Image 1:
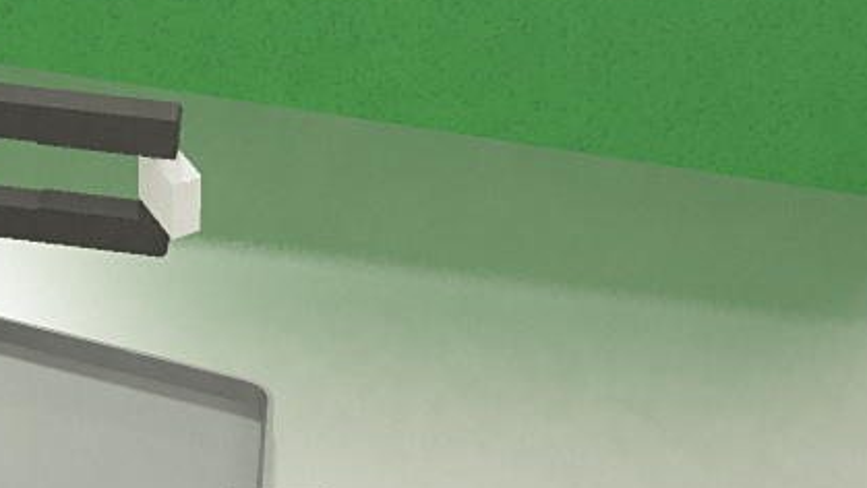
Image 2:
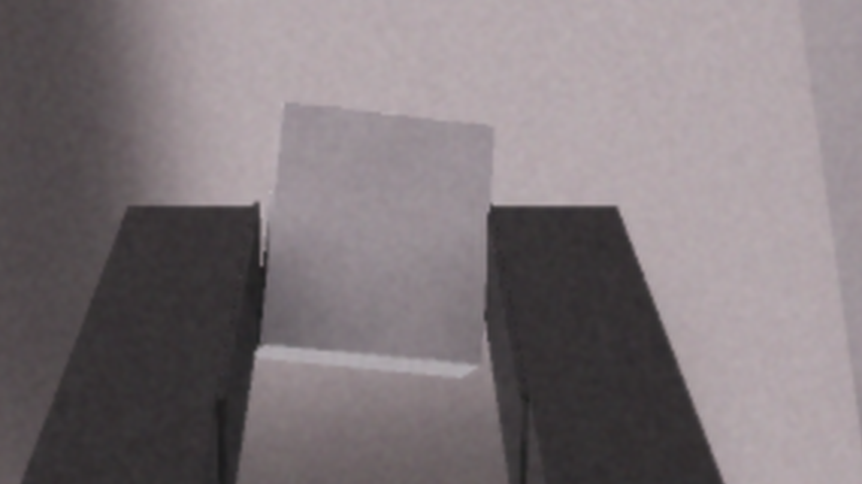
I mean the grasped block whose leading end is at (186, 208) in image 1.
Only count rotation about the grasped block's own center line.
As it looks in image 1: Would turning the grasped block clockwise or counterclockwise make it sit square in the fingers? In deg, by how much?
clockwise, 7.6°

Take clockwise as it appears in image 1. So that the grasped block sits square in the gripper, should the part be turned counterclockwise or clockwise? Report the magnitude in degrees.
clockwise, 7.6°

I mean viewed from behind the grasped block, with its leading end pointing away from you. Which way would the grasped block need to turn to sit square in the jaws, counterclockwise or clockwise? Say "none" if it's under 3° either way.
counterclockwise

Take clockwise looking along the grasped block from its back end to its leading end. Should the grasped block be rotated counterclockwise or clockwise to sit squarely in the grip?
counterclockwise
